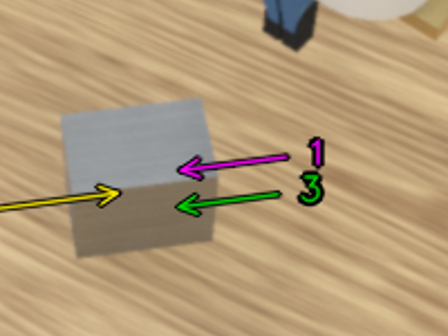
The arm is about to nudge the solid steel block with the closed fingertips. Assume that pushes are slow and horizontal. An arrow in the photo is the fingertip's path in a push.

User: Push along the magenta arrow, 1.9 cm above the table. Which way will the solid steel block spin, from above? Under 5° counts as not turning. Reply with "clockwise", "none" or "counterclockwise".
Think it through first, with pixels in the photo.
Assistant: The push goes from [286, 157] to [181, 170].
In the photo, it goes mostly left.
The center of mass is at [138, 179].
The push's line passes through the center of mass.
Pushing left, through the center of mass, slides it with almost no turn.
Answer: none
